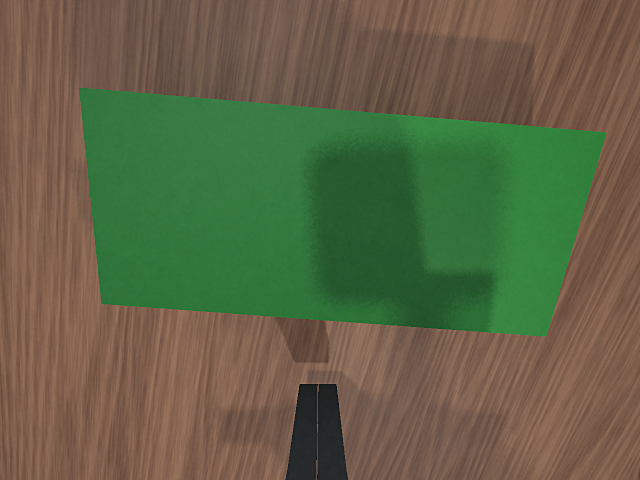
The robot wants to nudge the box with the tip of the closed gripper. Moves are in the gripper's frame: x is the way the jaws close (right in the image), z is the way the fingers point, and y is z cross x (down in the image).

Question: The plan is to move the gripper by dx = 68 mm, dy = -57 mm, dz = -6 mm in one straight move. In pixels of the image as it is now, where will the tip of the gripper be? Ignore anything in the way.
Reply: [554, 245]

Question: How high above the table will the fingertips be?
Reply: 17 mm

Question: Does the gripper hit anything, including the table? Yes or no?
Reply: Yes
